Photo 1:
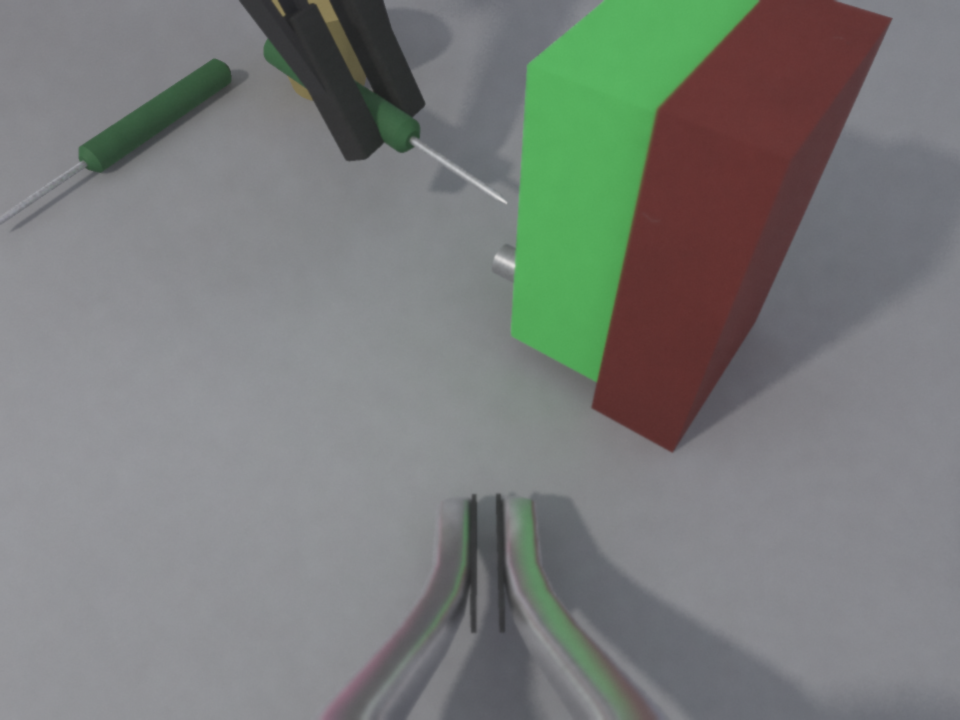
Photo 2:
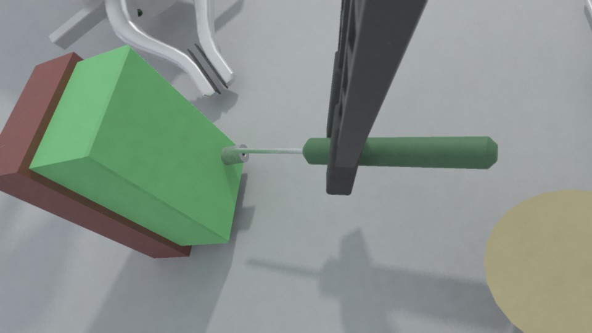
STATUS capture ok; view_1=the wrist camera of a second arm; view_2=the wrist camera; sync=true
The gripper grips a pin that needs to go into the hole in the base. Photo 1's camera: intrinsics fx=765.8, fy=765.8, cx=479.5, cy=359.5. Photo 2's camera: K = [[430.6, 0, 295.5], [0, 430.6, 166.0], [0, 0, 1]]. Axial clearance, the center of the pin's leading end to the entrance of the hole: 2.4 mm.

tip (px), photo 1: (507, 203)
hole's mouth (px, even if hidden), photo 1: (501, 258)
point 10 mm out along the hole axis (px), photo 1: (464, 240)
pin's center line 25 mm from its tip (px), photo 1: (429, 151)
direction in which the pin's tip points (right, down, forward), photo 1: [0.70, 0.57, -0.42]
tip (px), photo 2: (231, 150)
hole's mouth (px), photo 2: (244, 153)
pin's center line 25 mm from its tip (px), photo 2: (290, 151)
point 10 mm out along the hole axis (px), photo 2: (266, 149)
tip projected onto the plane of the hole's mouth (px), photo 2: (225, 151)
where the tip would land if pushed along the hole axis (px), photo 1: (516, 207)
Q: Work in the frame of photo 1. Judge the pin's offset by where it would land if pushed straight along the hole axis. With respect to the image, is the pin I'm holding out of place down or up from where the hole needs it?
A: up
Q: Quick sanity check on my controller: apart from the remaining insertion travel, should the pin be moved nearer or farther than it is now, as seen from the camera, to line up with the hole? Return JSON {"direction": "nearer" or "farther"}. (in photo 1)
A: {"direction": "farther"}
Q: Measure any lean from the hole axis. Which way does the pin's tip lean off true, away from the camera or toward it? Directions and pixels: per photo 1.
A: Toward
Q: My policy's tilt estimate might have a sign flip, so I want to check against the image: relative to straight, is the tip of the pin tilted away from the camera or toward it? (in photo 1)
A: The tip is tilted toward the camera.
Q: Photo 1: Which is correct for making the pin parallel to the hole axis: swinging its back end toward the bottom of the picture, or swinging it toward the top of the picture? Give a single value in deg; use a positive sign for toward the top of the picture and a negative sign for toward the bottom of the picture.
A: -8
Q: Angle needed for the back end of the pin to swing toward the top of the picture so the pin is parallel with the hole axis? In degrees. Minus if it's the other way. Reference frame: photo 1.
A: -8
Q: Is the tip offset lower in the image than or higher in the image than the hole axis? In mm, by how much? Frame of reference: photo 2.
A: higher, 1.8 mm
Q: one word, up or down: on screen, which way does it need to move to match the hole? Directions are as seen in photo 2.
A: down
